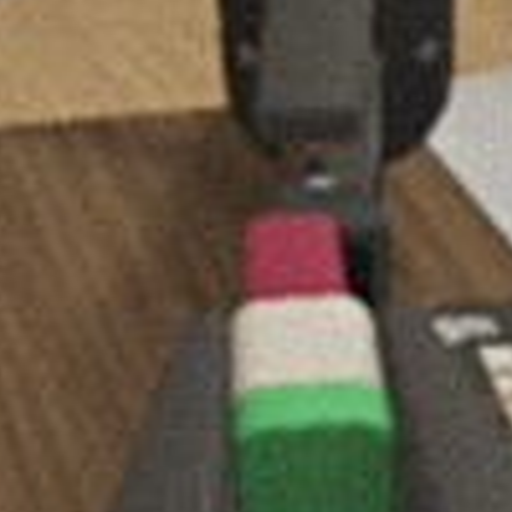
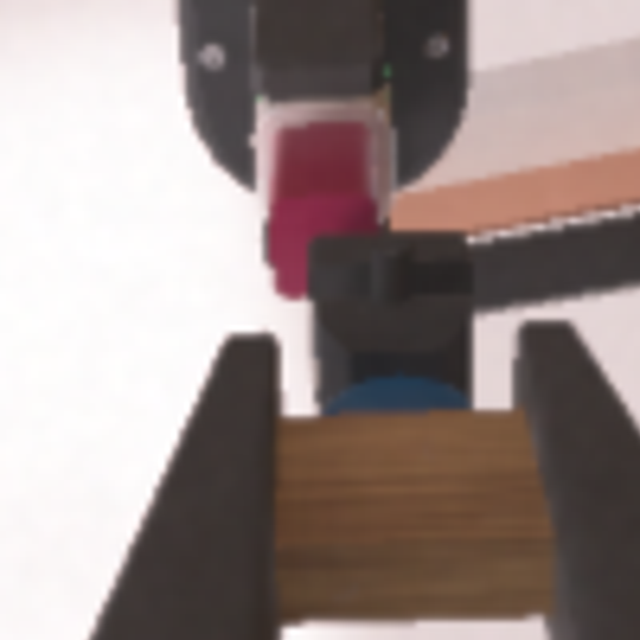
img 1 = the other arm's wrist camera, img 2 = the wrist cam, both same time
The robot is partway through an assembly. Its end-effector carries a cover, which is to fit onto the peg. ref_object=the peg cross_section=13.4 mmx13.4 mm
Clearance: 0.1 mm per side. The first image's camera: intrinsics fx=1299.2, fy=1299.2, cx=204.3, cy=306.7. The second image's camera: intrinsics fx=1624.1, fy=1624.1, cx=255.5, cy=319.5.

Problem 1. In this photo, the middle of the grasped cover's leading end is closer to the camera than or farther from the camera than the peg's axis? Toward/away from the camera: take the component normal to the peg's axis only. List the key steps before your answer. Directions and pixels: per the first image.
The first image: leading end at (330, 282), peg at (290, 255)
The second image: leading end at (389, 302), peg at (325, 247)
Let g be the gap along the axis, d the offset away from the first image's camera, and s the offset to the right in the first image
s ≈ 5.5 mm
In the first image it looks -4.9 mm out along the axis: 0.51 g - 0.86 d + 0.02 s = -4.9
In the second image it looks 7.6 mm across the axis (right is positive): 1.0 d - 0.04 s = 7.6
Solving: g = 3.4 mm, d = 7.8 mm
So: farther
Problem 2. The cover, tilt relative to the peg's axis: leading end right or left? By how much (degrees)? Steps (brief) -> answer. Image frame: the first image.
Leading end at (330, 282)
30 mm back along its center line: (316, 192)
If it were straight, that would be at (316, 192)
The difference has a component of 0.0 px left
At about 5.75 px/mm, that's 0.0 / 5.75 = 0.0 mm
Its tail end leans asin(0.0 / 30) = 0° that way
So: 0 deg
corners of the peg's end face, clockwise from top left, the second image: (266, 198), (379, 193), (382, 295), (272, 300)
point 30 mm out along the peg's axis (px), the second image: (326, 364)
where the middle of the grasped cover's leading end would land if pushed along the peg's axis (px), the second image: (388, 291)
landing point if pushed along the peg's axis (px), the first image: (332, 293)
